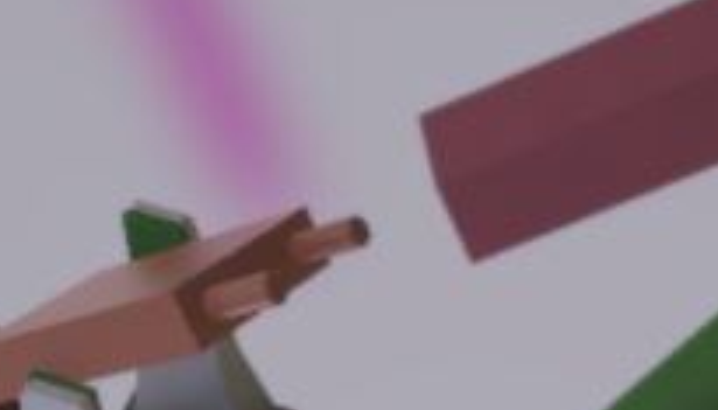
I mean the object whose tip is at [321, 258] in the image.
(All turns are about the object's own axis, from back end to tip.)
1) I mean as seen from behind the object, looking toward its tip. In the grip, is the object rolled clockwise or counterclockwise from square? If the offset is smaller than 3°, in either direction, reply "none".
Counterclockwise

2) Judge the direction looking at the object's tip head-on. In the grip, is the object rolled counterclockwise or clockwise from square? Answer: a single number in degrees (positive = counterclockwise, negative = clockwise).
-23.4
